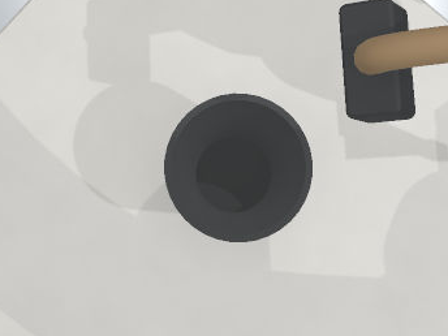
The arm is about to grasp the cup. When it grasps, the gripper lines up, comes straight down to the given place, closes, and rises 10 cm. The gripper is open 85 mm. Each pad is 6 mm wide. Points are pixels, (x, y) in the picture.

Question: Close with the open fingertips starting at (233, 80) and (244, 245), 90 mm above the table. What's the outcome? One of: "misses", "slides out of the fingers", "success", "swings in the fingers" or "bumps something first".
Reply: success
